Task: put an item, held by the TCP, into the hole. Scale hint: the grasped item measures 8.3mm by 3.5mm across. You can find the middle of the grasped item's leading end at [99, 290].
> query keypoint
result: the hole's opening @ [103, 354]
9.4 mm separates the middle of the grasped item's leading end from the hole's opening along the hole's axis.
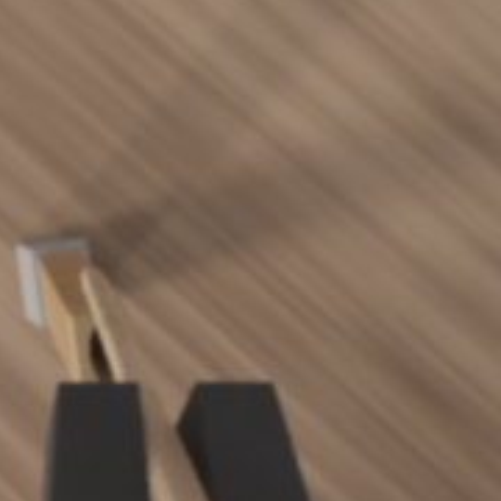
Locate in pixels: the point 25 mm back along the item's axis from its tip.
[127, 361]

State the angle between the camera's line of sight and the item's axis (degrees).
20.0 degrees

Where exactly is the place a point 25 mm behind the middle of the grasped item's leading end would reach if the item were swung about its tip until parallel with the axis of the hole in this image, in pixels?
[138, 344]

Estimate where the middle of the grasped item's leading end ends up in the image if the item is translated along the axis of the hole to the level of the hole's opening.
[87, 275]

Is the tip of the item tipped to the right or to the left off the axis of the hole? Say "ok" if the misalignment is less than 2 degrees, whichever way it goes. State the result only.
right

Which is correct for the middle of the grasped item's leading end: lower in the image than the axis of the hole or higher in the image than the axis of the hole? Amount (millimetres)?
higher, 12.2 mm

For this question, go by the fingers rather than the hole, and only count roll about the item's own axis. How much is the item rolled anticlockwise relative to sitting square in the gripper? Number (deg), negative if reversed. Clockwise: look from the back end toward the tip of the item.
29.7

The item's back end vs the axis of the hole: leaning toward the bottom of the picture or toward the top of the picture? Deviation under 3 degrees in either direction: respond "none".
down

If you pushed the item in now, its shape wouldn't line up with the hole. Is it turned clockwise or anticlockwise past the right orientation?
It's turned anticlockwise past it.

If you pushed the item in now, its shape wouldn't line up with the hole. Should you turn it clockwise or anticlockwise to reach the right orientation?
Turn it clockwise.
